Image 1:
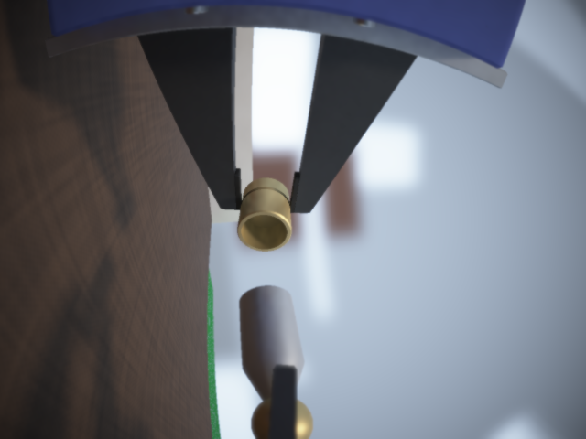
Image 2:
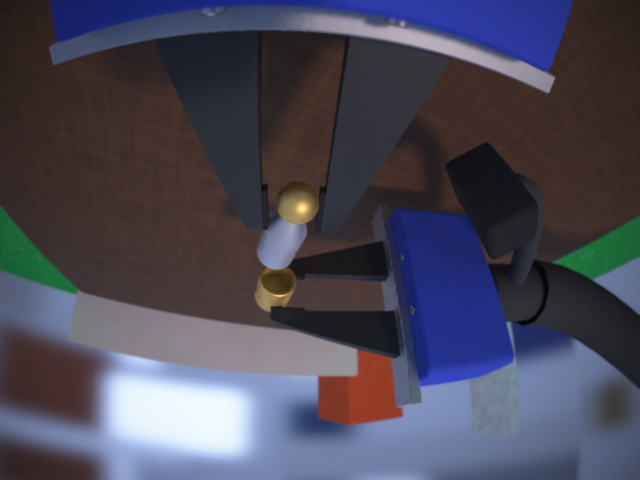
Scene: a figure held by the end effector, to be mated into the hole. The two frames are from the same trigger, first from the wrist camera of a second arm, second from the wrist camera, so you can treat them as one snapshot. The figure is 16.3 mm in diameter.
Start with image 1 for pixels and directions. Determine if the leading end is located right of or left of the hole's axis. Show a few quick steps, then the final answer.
Leading end at (265, 300), hole at (264, 233)
Gap along the axis ≈ 24.9 mm
Pushed straight in, it lands at (266, 244)
Its miss has a component of 2.9 px right
Scale that way ≈ 2.74 px/mm
Offset = 2.9 / 2.74 = 1.1 mm
Answer: Right
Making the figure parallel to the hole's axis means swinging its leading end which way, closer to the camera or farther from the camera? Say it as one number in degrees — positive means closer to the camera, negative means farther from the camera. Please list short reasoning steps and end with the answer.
If it were straight, the figure would be seen about 57° from end-on
It's seen about 55° from end-on
Its rear end leans 57 - 55 = 2° closer to the camera, so its leading end points farther from the camera
Answer: +2
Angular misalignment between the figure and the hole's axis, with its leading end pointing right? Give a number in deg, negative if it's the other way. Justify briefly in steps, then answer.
Leading end at (265, 300)
20 mm back along its center line: (272, 360)
If it were straight, that would be at (265, 361)
The difference has a component of 7.6 px right
At about 3.79 px/mm, that's 7.6 / 3.79 = 2.0 mm
Its rear end leans asin(2.0 / 20) = 6° that way, so its leading end points left
Answer: -6
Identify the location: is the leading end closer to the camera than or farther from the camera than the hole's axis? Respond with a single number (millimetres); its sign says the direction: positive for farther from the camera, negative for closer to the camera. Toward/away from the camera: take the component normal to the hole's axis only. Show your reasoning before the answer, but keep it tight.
Image 1: leading end at (265, 300), hole at (264, 233)
Image 2: leading end at (275, 253), hole at (278, 278)
Let g be the gap along the axis, d the offset away from image 1's camera, and s the offset to the right in image 1
s ≈ 1.1 mm
In image 1 it looks 20.9 mm out along the axis: 0.67 g + 0.74 d - 0.01 s = 20.9
In image 2 it looks -5.3 mm across the axis (right is positive): -0.97 d + 0.26 s = -5.3
Solving: g = 24.9 mm, d = 5.8 mm
Answer: +5.8
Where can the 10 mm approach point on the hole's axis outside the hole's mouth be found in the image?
(263, 253)
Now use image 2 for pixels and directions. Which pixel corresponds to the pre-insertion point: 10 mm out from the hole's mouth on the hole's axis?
(281, 269)
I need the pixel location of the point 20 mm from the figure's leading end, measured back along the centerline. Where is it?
(285, 229)
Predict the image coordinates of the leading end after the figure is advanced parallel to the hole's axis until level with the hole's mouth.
(267, 279)
